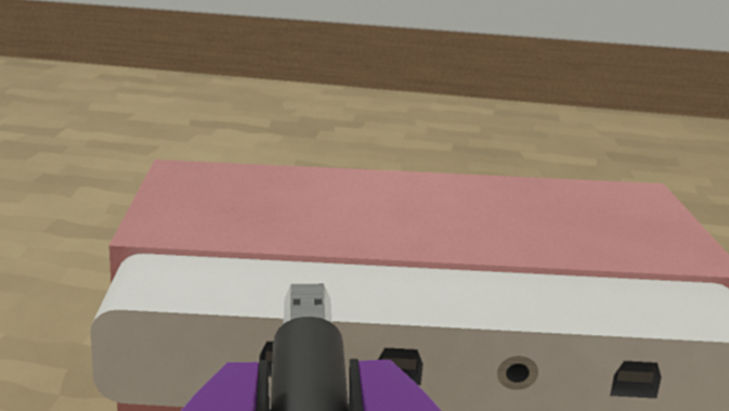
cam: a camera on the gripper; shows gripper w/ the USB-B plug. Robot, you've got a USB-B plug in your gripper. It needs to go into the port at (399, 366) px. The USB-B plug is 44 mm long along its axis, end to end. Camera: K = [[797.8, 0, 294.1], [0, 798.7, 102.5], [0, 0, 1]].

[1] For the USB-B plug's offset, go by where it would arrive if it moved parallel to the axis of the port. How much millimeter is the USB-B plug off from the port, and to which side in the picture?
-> 15.9 mm to the left

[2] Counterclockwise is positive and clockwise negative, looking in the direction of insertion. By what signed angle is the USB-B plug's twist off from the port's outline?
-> +3°

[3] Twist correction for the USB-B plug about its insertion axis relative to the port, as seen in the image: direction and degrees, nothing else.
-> clockwise 3°

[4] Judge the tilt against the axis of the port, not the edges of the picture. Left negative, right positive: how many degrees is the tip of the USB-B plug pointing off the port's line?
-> -2°

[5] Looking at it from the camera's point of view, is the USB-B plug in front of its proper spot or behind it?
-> front

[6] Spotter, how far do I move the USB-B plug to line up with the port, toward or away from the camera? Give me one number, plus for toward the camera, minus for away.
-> -18.8 mm
